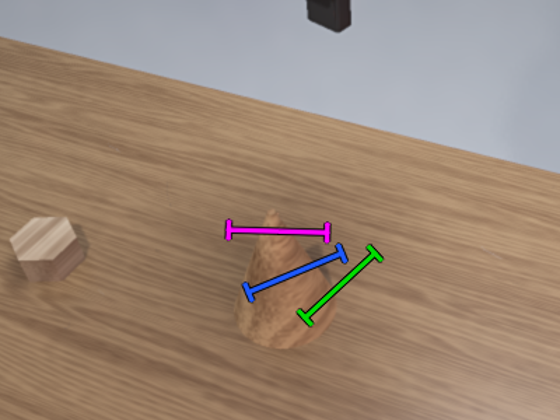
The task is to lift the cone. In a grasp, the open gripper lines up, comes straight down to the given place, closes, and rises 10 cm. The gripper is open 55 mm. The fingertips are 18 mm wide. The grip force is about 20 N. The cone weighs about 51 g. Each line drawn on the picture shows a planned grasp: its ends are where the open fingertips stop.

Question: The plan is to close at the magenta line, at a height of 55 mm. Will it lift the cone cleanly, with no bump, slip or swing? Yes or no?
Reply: Yes
